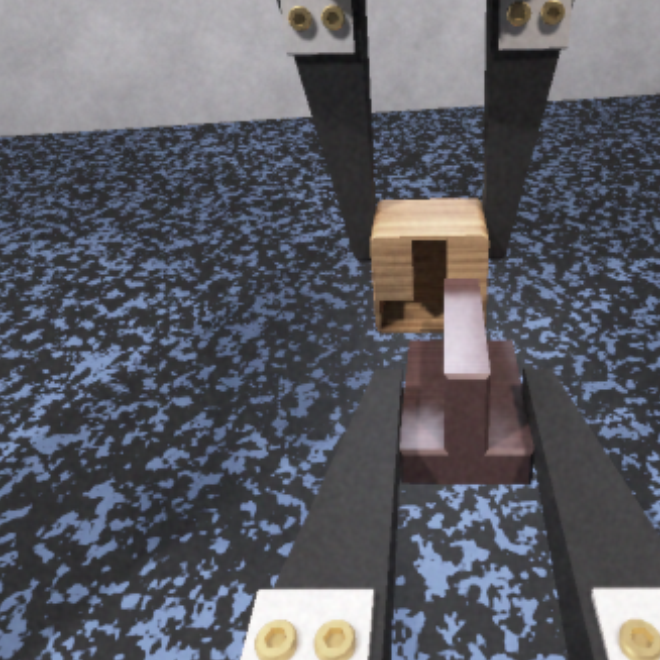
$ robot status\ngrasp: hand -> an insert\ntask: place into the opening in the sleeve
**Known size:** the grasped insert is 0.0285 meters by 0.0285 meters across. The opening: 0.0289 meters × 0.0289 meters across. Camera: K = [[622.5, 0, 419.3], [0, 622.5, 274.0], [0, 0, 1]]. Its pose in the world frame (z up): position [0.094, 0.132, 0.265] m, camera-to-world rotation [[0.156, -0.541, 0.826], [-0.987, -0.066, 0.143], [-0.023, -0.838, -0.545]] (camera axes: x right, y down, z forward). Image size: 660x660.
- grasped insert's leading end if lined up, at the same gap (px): [430, 298]
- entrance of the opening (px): [430, 286]
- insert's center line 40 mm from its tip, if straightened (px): [469, 427]
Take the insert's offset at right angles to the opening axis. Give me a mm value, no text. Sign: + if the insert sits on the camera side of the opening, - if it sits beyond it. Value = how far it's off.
-8.8
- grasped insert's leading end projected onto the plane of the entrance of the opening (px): [459, 311]
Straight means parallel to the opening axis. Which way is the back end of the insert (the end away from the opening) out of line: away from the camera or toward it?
Toward it
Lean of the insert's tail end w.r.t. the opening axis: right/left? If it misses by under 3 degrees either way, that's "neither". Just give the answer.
neither
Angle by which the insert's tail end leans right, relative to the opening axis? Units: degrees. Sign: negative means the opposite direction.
-1
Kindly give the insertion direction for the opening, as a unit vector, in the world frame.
[0.99, 0.15, -0.06]
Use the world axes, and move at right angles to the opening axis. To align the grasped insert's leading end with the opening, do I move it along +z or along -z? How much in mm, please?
+z, 8.5 mm
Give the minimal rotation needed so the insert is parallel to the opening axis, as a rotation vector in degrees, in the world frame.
[1, -5, 1]
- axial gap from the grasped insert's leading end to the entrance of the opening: 6.2 mm
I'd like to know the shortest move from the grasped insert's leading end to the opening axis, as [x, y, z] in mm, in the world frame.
[-0.7, 8.3, 8.5]
